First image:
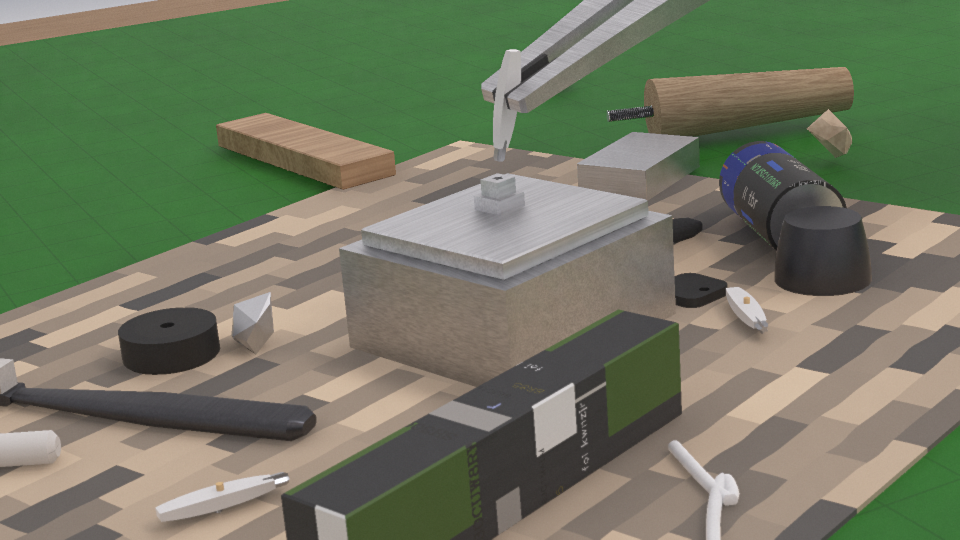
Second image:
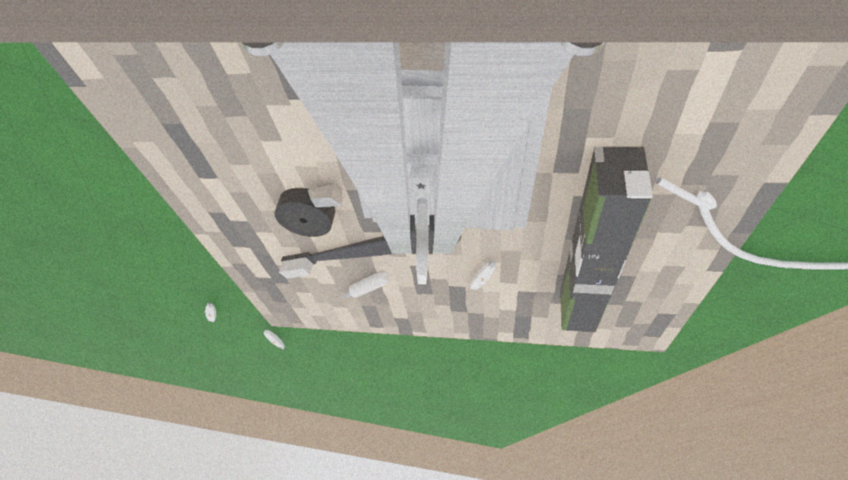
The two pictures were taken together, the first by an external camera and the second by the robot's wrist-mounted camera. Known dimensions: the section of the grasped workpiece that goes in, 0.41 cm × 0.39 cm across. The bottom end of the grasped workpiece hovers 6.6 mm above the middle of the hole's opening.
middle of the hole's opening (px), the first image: (497, 178)
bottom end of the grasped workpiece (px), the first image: (499, 160)
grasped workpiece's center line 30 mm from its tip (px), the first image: (509, 77)
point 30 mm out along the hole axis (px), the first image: (491, 95)
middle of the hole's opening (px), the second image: (420, 186)
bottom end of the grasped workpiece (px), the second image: (422, 199)
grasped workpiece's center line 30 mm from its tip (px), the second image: (422, 258)
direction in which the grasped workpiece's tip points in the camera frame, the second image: [0.00, -0.74, 0.67]
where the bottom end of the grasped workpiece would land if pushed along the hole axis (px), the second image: (424, 186)
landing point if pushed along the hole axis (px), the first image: (500, 178)
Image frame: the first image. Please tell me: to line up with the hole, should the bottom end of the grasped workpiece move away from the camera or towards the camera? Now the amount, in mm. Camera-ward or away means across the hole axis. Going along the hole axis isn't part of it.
away, 1 mm
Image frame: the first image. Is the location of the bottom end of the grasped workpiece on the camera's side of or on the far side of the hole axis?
camera's side
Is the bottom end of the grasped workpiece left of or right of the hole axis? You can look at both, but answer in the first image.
right
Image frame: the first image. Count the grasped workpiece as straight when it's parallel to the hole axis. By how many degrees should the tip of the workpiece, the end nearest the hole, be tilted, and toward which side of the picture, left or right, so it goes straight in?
11° to the right
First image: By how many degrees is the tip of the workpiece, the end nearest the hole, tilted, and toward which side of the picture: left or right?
11° to the left
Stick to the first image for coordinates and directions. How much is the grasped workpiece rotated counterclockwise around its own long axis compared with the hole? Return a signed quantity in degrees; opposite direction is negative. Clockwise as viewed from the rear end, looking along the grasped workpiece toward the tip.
-4
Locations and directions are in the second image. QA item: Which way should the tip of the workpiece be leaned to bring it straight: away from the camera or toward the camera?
The tip should be leaned 10° toward the camera.
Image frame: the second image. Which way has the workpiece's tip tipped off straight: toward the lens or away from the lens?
Away from the lens, by 10°.
